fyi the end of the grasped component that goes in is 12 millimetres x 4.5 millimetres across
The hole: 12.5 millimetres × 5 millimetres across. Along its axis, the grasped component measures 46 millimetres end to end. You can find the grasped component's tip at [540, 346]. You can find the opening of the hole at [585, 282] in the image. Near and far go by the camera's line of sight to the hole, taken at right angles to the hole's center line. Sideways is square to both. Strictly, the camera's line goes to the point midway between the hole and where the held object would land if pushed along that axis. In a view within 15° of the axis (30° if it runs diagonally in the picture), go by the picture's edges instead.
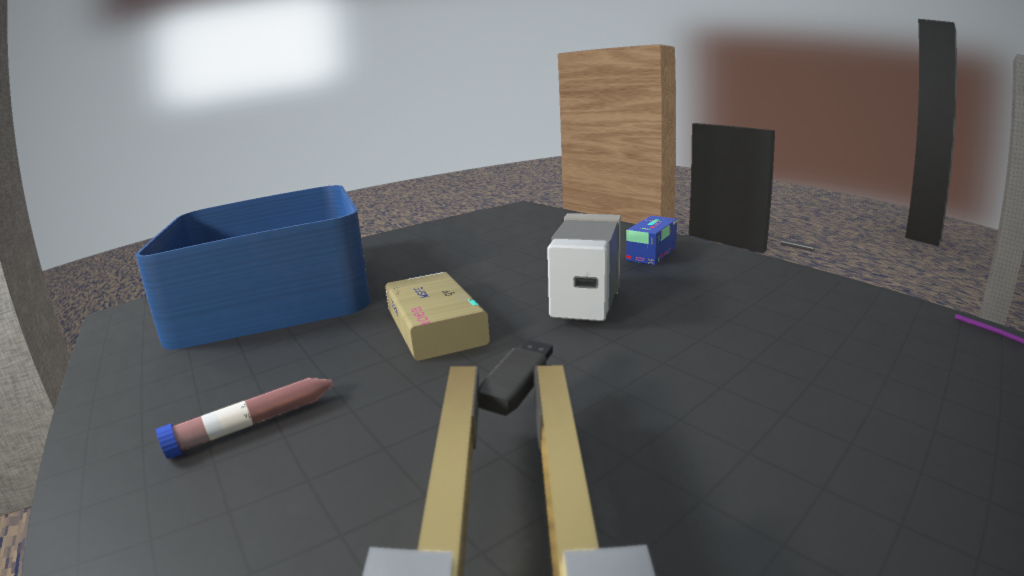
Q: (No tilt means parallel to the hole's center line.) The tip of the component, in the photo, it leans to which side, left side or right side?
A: right
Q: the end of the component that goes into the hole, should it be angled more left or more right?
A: left
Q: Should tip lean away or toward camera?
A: away
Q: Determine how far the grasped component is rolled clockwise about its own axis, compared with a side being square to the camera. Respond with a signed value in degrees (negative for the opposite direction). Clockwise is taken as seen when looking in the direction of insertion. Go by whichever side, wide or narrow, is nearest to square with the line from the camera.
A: -33
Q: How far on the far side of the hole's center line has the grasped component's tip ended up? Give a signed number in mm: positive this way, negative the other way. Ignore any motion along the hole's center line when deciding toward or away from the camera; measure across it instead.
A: 5
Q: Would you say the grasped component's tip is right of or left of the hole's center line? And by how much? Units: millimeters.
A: left, 7 mm
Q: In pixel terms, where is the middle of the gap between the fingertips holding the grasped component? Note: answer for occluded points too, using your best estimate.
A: [506, 382]
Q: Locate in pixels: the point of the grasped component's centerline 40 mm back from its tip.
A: [499, 395]
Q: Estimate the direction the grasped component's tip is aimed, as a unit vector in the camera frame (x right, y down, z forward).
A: [0.44, -0.39, 0.81]
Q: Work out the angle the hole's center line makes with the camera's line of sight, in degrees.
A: 23 degrees
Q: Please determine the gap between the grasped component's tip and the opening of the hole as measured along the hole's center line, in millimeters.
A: 77 mm
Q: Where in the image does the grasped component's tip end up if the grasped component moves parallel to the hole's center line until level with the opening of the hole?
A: [571, 284]
